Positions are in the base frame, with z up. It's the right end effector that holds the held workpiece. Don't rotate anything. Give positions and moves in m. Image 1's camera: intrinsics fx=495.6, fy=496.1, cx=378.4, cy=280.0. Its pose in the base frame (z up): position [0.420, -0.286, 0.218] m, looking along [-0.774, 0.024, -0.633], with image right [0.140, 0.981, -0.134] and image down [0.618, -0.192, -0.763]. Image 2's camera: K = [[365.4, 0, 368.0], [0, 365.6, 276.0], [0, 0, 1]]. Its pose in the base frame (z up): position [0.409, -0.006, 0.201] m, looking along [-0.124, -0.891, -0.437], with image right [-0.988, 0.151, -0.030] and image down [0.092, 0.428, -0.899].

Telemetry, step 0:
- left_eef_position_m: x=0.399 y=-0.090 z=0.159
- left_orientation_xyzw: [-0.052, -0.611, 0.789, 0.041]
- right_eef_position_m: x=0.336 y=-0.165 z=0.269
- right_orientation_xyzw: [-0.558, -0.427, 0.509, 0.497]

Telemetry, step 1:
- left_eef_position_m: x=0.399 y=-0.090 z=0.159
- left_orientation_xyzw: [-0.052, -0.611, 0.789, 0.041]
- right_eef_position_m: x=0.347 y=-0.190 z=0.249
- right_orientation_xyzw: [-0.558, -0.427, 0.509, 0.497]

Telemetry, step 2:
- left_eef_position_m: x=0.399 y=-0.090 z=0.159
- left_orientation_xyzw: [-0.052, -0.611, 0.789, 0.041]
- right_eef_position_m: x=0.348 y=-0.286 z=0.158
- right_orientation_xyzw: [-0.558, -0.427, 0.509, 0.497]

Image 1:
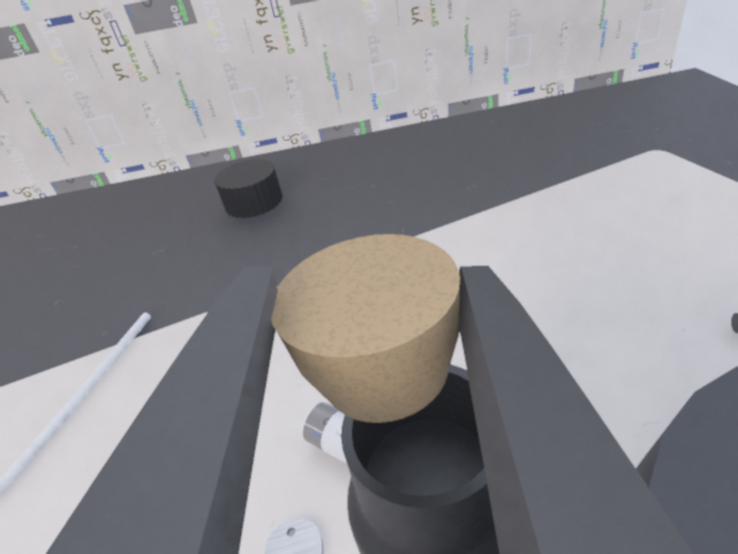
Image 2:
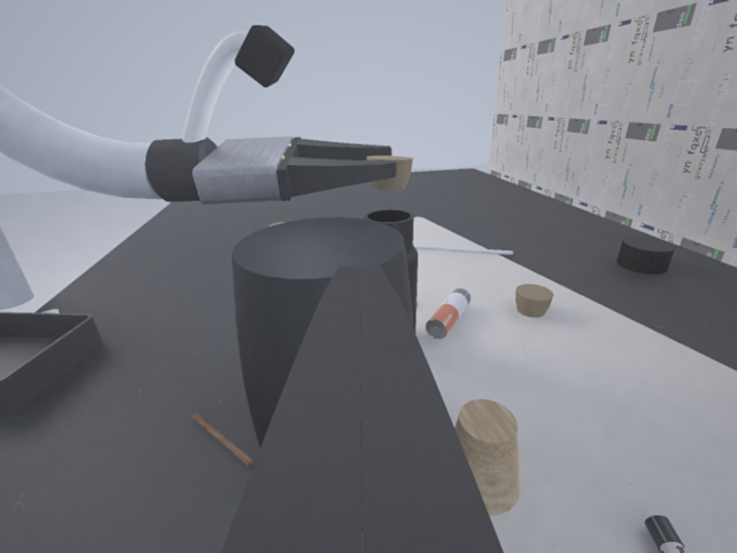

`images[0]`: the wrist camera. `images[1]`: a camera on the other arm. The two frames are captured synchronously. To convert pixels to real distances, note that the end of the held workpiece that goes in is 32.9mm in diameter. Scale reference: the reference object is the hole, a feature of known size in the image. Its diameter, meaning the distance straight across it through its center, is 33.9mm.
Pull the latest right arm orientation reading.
[-0.558, -0.427, 0.509, 0.497]
